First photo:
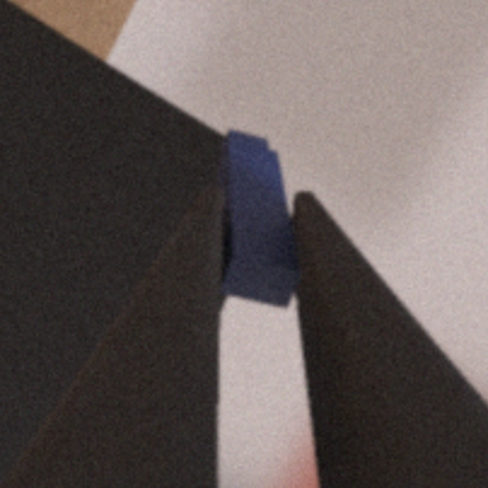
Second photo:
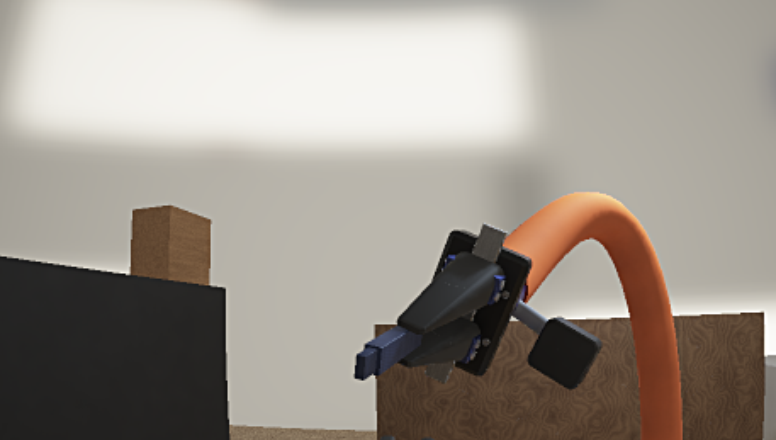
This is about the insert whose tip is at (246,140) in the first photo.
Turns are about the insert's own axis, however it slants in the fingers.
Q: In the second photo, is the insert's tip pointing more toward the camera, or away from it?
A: toward
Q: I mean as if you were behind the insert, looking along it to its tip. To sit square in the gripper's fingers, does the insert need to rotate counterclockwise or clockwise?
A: counterclockwise
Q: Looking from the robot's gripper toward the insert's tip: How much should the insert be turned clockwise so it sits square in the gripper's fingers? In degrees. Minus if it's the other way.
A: -13
